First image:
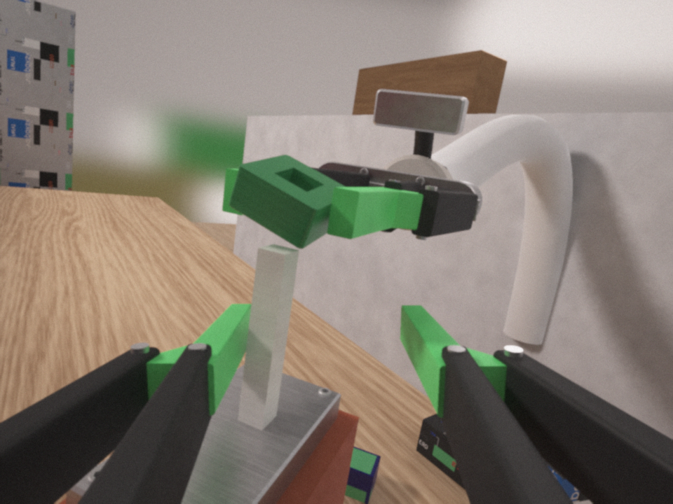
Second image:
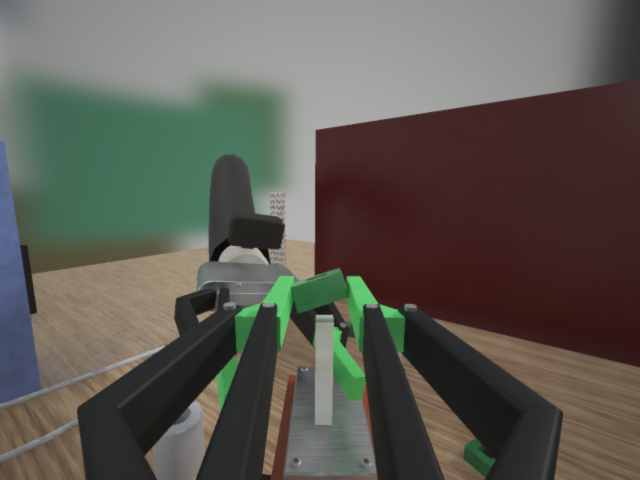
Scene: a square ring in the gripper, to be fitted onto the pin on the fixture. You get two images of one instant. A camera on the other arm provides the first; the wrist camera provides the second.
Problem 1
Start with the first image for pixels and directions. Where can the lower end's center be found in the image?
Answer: [286, 216]

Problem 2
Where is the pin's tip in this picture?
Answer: [279, 249]

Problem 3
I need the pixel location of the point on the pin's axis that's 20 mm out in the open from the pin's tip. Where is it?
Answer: [286, 188]

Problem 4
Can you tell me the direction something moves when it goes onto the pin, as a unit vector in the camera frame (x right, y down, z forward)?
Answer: [-0.15, 0.97, 0.21]

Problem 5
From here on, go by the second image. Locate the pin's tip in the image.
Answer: [324, 318]

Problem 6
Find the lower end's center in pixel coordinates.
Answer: [323, 300]

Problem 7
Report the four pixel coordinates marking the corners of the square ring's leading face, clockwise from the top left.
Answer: [302, 303], [346, 289], [349, 297], [297, 313]

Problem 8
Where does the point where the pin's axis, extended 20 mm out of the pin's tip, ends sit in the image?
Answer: [324, 284]

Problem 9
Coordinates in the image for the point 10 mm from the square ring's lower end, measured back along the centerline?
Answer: [318, 283]

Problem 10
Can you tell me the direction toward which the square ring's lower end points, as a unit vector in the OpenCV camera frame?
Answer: [0.31, 0.95, -0.04]

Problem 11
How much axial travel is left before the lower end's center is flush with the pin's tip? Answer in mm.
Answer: 11.1 mm

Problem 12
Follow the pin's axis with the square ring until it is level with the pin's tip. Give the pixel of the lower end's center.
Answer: [323, 319]

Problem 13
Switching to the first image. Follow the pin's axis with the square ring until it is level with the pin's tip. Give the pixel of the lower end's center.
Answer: [282, 248]

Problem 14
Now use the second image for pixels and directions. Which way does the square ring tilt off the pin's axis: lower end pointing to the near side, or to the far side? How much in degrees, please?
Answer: 11° to the near side

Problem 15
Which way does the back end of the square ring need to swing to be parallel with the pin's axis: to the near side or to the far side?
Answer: near side

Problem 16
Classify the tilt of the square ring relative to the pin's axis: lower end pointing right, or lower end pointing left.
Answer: right

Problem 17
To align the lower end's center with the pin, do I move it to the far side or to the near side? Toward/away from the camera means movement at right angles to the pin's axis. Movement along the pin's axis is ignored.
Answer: far side

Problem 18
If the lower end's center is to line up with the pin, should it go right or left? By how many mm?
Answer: 0.5 mm right
